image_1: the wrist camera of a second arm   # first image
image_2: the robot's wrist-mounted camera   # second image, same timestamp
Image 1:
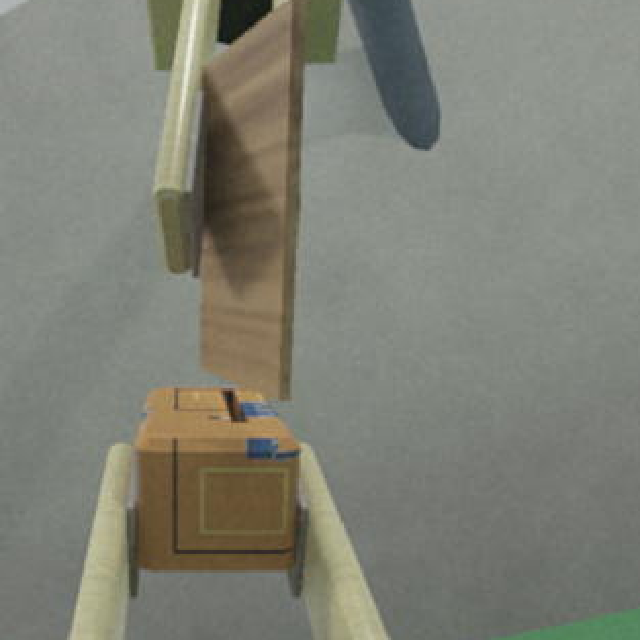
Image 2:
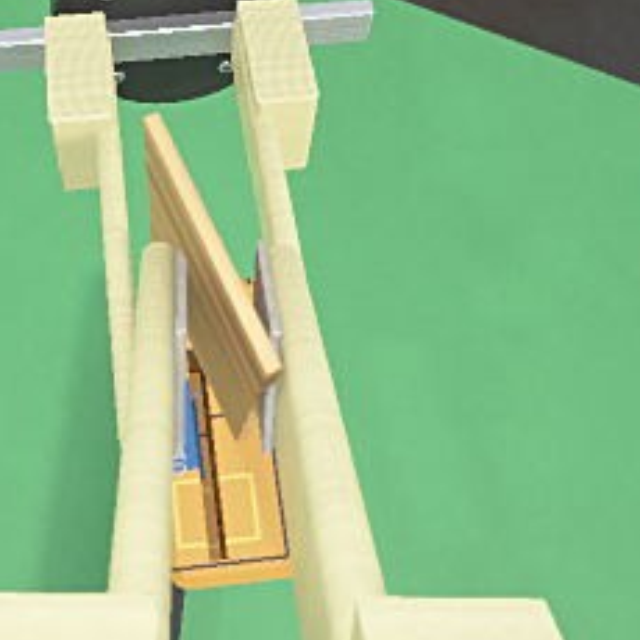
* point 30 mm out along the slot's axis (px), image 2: (211, 427)
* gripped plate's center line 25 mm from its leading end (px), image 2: (201, 312)

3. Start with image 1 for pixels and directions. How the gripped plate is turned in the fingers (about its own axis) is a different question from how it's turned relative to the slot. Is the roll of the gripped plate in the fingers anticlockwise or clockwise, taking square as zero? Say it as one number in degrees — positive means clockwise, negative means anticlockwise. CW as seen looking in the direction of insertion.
-24.7
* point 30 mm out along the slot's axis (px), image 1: (236, 271)
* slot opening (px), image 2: (206, 450)
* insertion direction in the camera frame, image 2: [-0.02, 0.33, 0.94]
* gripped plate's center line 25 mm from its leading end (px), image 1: (242, 254)
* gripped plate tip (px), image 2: (198, 347)
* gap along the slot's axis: 8 mm
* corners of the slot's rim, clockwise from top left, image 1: (220, 389), (234, 389), (250, 423), (232, 423)
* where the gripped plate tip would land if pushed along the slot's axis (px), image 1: (238, 421)

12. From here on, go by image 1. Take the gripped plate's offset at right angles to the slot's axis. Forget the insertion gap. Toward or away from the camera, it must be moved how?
Away from the camera

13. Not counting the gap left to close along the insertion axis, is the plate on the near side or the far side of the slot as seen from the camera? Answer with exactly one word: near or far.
near
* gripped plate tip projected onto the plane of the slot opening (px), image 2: (197, 356)

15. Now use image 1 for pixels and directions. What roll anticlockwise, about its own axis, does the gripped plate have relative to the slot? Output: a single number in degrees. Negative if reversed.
17.7
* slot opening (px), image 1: (233, 404)
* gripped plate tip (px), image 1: (239, 383)
